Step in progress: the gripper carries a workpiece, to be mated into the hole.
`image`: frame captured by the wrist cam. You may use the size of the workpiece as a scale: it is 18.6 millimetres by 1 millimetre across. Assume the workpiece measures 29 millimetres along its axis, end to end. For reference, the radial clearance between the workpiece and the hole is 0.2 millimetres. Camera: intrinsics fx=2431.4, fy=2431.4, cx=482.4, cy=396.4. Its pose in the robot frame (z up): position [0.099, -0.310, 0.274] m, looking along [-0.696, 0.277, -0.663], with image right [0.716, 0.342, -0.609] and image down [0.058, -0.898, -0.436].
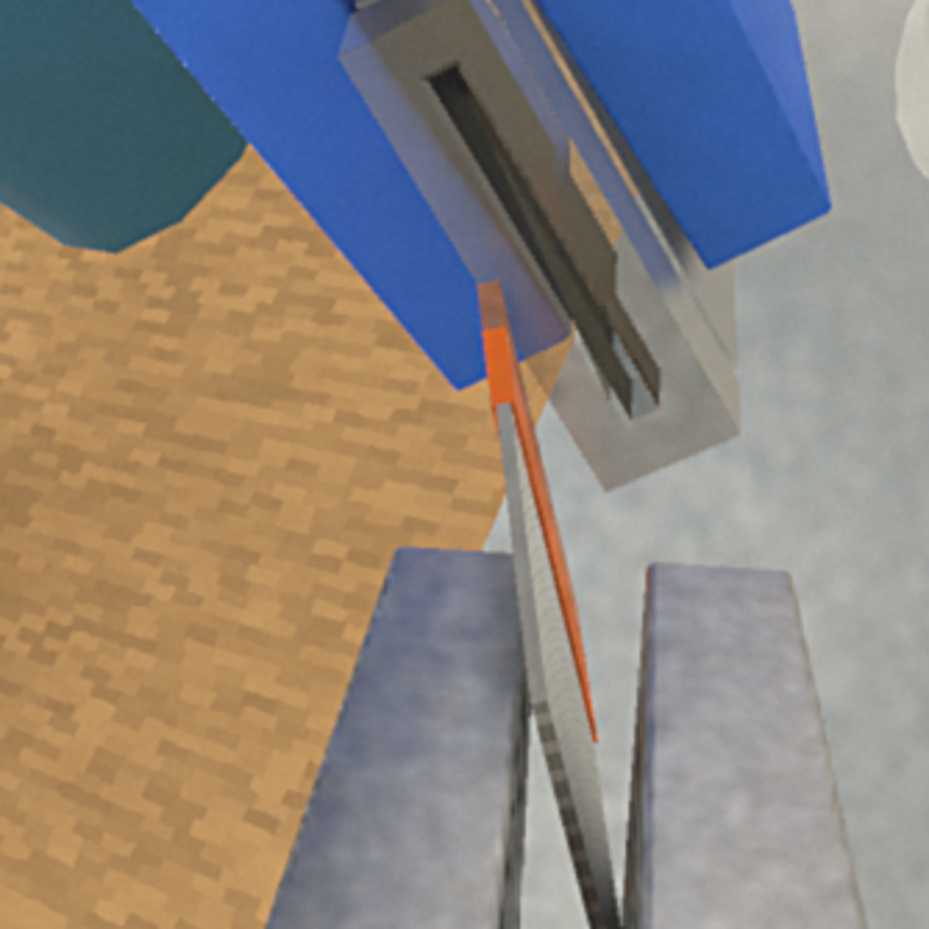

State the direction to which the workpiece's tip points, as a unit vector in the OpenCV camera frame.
[-0.06, -0.53, 0.84]

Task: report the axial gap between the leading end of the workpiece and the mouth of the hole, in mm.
0.8

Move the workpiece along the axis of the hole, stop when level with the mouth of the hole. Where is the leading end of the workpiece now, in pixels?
(530, 443)

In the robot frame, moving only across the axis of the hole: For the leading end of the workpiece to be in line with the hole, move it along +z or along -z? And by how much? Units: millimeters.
6.6 mm +z

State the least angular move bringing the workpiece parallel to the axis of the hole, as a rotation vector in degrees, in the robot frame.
[-4, -5, -4]

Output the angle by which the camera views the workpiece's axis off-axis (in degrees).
34

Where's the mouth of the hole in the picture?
(546, 252)

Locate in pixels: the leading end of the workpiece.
(529, 452)

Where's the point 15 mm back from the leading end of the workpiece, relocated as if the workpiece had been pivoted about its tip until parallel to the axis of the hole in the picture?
(510, 642)

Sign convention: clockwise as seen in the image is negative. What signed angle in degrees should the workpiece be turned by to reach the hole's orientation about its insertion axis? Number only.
17

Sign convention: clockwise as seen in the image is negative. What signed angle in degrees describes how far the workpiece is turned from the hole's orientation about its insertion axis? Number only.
-17

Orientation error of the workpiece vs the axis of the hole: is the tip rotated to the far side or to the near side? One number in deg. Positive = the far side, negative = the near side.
-2

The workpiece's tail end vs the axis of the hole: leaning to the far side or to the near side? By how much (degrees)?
2° to the far side

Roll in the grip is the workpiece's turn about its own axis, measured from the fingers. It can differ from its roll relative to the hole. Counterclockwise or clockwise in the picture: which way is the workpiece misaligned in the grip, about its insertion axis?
counterclockwise

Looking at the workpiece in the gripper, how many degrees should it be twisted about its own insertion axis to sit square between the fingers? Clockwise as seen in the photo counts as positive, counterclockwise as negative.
13°

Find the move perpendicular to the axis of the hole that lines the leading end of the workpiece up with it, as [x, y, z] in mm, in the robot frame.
[3.4, 6.5, 6.6]

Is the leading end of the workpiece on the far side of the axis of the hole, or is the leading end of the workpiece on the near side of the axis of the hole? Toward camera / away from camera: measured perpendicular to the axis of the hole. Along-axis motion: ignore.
far side

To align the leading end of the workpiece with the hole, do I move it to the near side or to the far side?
near side

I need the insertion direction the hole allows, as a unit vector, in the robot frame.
[-0.58, 0.71, -0.40]
